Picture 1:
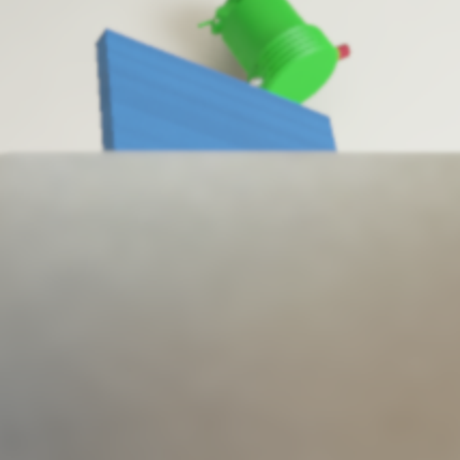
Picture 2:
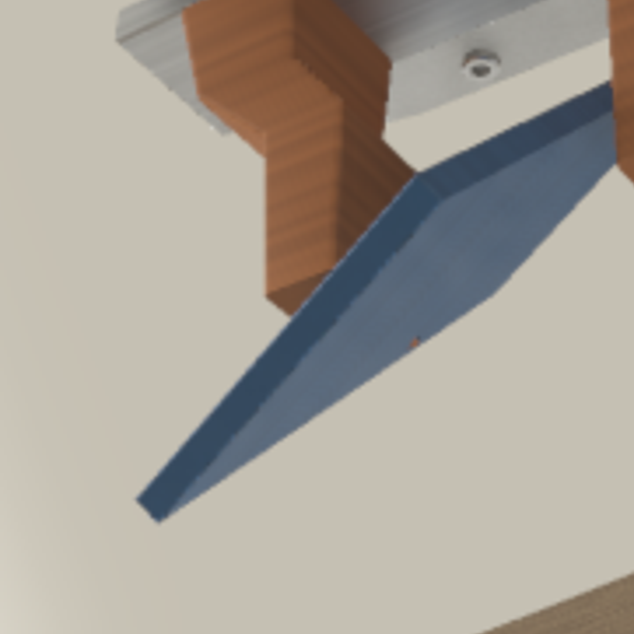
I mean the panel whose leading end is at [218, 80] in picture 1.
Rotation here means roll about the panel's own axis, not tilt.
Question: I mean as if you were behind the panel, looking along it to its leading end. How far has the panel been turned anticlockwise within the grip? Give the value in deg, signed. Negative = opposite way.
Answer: -25

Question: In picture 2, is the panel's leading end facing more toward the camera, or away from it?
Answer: Toward

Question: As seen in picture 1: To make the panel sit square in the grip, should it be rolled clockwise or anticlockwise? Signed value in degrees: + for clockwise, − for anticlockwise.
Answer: -25
